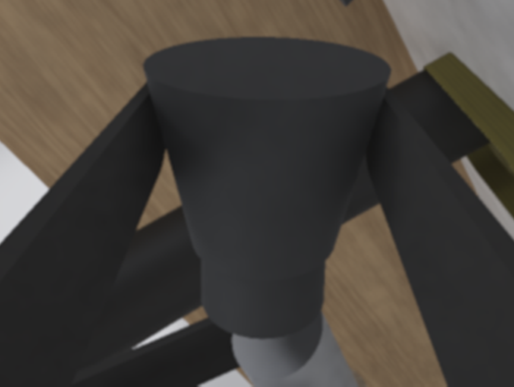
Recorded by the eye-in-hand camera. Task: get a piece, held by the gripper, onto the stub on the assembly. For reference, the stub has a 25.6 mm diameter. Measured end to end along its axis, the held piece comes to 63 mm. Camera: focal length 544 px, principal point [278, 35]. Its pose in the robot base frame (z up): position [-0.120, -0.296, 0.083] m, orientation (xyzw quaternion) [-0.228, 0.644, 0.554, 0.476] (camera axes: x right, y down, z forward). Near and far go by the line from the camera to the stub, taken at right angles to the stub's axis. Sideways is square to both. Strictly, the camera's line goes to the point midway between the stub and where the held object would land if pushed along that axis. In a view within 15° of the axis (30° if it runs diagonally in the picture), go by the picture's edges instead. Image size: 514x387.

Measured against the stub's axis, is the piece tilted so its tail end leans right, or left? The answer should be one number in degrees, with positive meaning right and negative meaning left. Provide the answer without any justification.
+26

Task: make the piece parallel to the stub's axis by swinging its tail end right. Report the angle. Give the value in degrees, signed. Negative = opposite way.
-26

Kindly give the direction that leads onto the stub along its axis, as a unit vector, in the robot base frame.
[-0.62, 0.76, 0.17]

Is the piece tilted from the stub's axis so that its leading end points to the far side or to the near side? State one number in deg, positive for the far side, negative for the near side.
-10

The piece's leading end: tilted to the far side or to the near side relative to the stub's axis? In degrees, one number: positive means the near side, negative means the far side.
+10

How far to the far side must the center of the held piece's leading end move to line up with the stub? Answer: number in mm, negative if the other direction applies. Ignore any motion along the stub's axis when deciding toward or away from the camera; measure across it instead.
-2.3
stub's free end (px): [277, 328]
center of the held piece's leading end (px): [262, 294]
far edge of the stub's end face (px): [257, 293]
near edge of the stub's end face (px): [299, 369]
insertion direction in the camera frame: [0.31, 0.81, 0.50]
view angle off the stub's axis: 35°
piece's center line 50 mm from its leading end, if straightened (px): [187, 161]
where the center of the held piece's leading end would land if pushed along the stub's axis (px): [277, 319]
